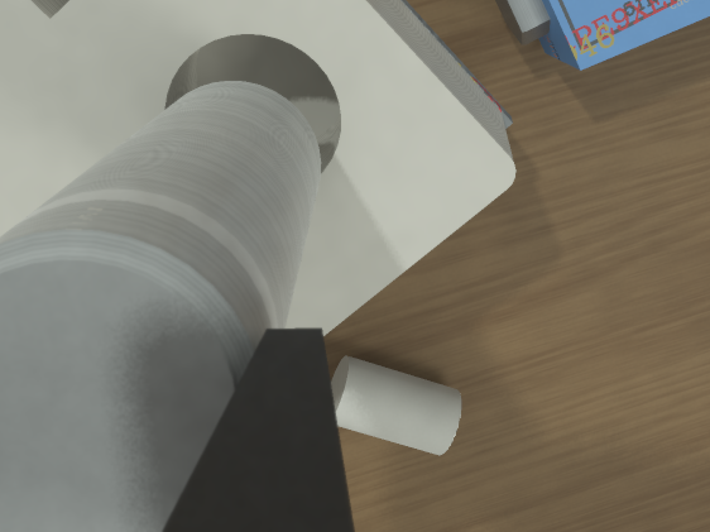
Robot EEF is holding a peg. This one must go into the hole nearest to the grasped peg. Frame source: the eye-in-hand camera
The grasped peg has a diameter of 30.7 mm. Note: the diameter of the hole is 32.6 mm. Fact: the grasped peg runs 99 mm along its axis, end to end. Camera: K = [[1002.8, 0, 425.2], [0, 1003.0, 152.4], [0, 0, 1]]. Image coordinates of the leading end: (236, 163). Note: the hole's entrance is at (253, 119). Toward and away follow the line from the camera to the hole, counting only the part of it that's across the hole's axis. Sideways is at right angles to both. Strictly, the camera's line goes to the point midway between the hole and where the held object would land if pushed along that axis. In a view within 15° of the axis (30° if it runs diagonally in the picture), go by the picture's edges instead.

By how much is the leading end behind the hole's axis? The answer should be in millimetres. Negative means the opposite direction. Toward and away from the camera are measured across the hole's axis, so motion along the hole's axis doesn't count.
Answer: +6.2

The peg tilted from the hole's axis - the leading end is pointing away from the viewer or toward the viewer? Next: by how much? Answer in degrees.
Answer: away, 9.3°
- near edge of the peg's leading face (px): (267, 97)
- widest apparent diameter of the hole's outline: 178 px
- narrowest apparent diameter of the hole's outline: 163 px
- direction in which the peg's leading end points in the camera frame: [-0.05, -0.20, 0.98]

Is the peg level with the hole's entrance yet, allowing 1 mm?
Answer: no
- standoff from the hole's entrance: 7.4 mm
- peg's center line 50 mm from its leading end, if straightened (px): (174, 299)
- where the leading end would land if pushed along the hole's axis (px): (243, 149)
